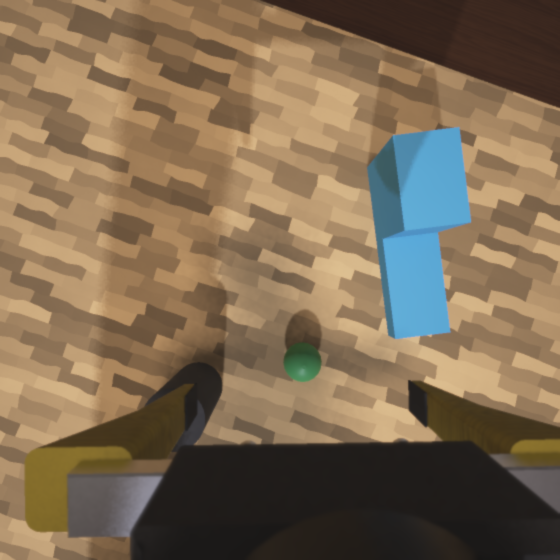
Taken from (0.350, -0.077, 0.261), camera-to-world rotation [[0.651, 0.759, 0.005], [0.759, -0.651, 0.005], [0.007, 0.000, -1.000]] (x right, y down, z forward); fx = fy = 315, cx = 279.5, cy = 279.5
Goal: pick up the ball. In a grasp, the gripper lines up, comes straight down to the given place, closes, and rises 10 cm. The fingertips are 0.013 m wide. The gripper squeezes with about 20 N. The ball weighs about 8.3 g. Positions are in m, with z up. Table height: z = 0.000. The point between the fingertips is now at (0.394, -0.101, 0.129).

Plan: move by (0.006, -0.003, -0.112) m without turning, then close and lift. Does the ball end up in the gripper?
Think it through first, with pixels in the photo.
Open fingertips: (235, 352) and (349, 350)
Their height above the table: 0.017 m
Way in: clear.
The fingers overlap it by 0.012 m from their tips.
Width at the pads: 0.028 m
Once gripped, the pads press on it about 15° from head-on.
Weight: about 8.3 g
Center of mass: (302, 361), 0.008 m horizontally from the middle of where it's gripped
The pads can hold that.
Answer: Yes.

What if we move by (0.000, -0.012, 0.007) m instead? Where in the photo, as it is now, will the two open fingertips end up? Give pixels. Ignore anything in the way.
(170, 424) and (393, 421)

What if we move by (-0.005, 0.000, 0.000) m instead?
(190, 389) and (400, 386)

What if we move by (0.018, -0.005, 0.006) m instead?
(214, 447) and (435, 443)

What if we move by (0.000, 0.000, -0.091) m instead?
(230, 349) and (354, 348)
